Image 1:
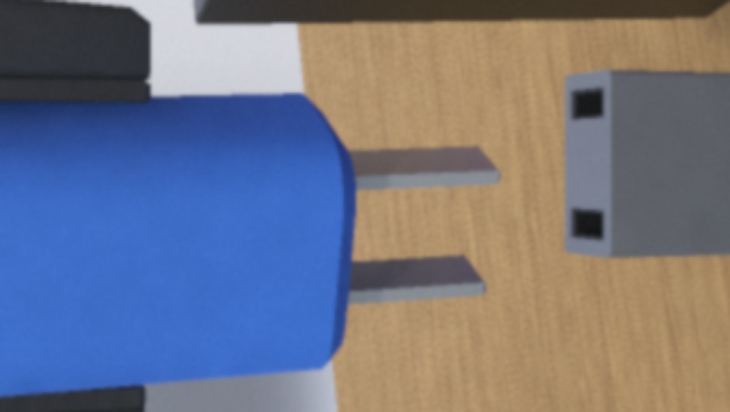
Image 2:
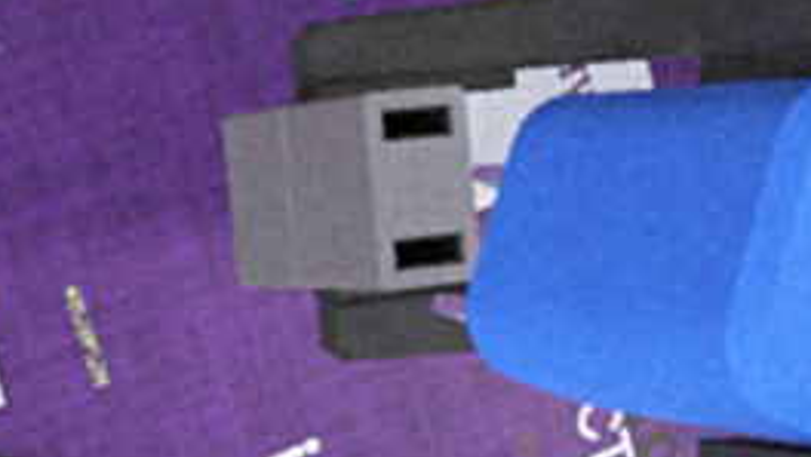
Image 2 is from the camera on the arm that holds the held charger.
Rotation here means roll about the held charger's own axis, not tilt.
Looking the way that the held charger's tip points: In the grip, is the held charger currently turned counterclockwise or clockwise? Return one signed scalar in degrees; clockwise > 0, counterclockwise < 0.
17.7
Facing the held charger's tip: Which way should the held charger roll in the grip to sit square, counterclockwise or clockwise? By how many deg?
17.7° clockwise
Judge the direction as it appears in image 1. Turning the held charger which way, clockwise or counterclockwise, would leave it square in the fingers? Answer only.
counterclockwise
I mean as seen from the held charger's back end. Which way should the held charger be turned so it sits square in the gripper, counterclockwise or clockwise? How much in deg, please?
17.7° counterclockwise
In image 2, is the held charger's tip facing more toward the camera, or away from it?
away
